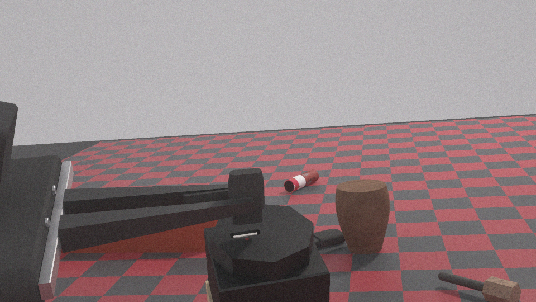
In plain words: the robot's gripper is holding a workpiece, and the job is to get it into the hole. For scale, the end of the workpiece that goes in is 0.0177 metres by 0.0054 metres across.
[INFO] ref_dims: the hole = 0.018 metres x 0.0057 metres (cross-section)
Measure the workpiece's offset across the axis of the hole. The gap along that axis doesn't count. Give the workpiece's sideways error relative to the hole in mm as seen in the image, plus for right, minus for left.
+1.8 mm

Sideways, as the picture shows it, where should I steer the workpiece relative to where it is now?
Further left

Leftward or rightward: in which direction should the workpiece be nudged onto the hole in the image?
Leftward

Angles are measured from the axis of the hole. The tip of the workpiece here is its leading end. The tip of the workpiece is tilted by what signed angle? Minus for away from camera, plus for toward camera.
+5°

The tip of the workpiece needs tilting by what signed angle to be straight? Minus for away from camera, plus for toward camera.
-5°

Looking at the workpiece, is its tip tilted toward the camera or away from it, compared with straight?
toward
